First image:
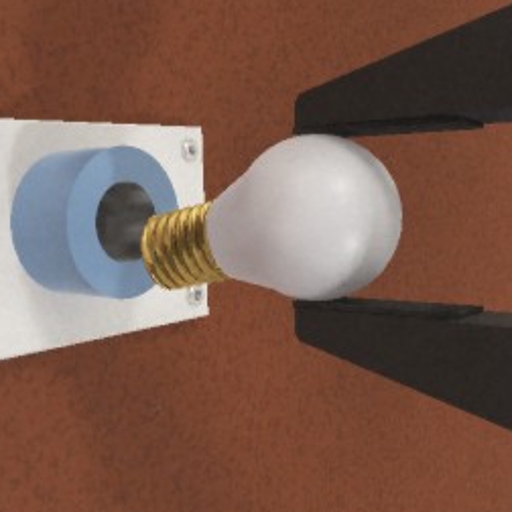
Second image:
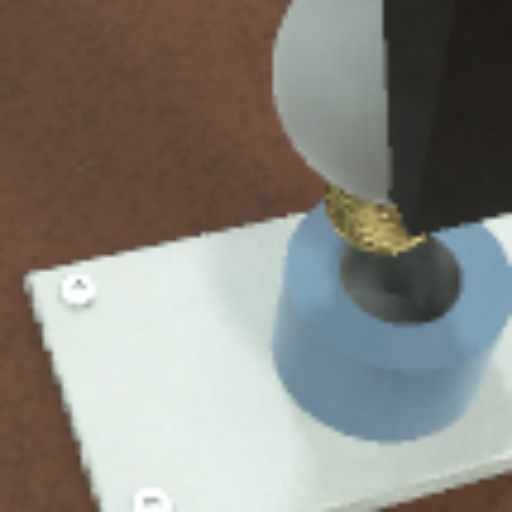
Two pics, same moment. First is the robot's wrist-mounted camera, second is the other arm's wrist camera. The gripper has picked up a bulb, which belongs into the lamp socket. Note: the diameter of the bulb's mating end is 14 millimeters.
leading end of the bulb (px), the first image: (163, 253)
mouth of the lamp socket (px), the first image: (126, 222)
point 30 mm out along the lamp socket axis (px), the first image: (257, 223)
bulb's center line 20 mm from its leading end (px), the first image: (260, 230)
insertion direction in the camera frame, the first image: [-0.74, 0.00, 0.68]
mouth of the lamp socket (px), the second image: (401, 273)
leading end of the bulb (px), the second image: (381, 202)
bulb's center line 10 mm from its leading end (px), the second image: (388, 164)
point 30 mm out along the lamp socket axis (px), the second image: (448, 102)
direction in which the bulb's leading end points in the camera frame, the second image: [0.09, 0.40, 0.91]
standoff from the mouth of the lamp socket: 7.5 mm
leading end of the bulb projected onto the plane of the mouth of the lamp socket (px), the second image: (372, 241)
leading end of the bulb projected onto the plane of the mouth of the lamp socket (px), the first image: (134, 251)

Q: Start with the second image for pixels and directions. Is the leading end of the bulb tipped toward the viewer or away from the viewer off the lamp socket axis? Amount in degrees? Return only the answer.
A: 15° away

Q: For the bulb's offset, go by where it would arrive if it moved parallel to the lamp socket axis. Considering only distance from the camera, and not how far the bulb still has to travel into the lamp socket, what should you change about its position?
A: Move it closer to the camera

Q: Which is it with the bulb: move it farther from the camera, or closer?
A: Move it closer to the camera, 3.7 mm.

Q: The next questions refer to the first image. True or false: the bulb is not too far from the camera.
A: False
